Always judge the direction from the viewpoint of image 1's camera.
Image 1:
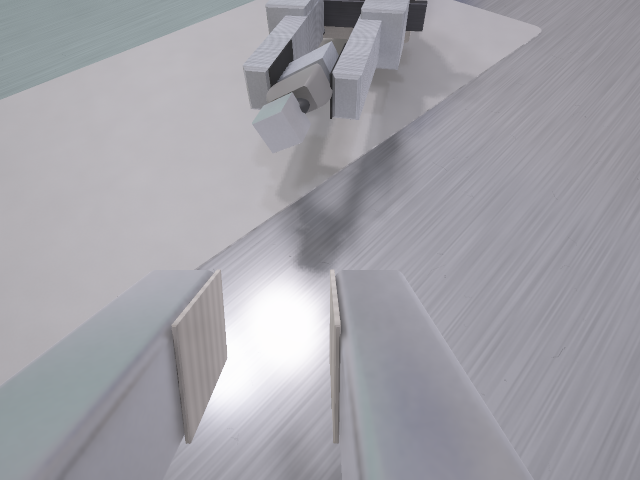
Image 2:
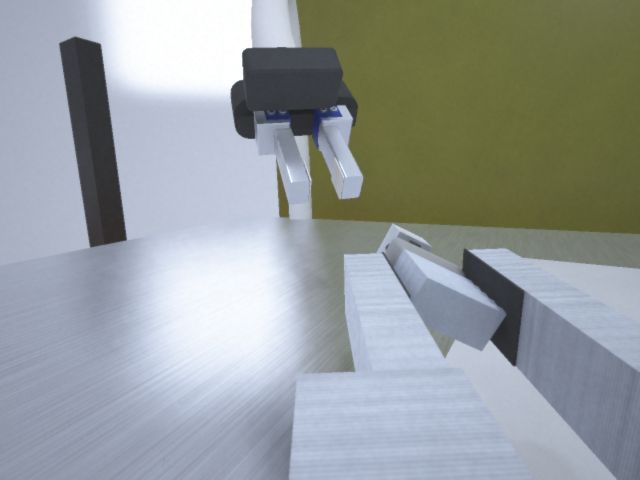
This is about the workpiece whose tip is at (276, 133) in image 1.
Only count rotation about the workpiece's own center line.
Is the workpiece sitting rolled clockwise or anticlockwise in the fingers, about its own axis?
anticlockwise
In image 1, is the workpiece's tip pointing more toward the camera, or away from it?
toward
